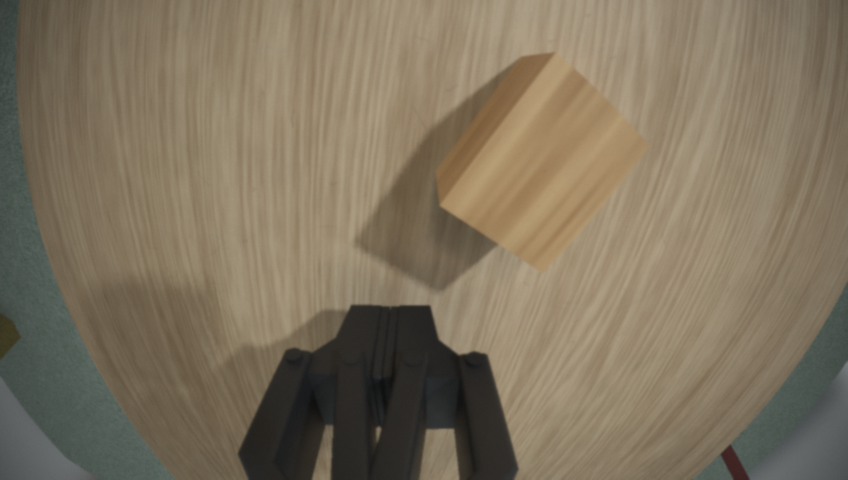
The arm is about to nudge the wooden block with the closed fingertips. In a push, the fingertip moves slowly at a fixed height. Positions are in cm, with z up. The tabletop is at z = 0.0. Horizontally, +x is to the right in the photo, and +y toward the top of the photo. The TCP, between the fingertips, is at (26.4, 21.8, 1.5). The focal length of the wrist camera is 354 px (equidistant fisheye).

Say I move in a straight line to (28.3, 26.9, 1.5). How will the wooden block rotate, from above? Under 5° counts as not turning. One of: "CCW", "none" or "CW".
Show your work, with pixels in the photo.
The push goes from (392, 333) to (462, 180).
In the photo, it goes mostly up.
The center of mass is at (535, 157).
The push's line passes left of the center of mass.
Pushing up, left of the center of mass, turns it clockwise.
Answer: CW

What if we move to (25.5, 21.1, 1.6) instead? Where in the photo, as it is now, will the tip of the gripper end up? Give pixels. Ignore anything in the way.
(369, 350)

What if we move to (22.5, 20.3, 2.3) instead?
(283, 376)

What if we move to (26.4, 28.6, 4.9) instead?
(356, 136)

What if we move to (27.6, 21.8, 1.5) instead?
(430, 333)
